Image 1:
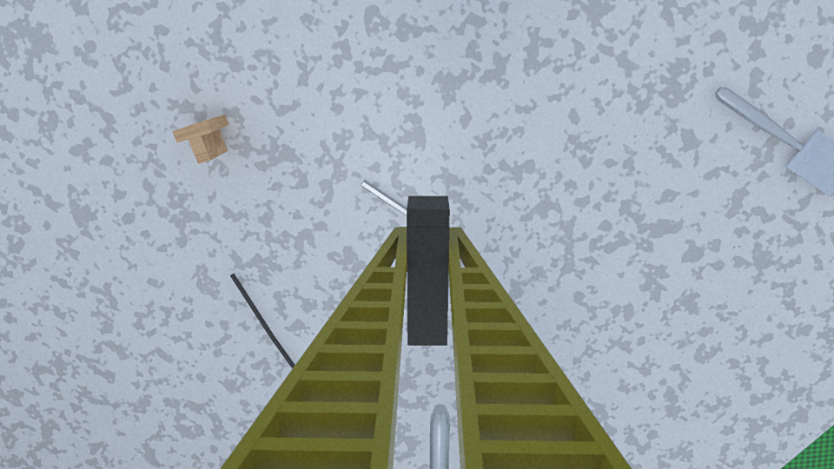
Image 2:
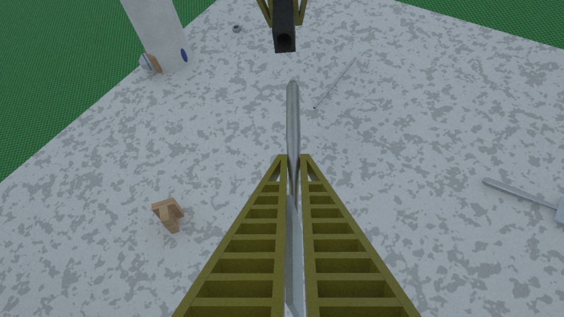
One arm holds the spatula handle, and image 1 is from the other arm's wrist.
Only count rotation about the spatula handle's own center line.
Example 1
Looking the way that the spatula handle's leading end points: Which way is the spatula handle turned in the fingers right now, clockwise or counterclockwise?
Counterclockwise
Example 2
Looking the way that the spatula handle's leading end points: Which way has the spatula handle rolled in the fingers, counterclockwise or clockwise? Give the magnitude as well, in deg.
Counterclockwise, 7 degrees
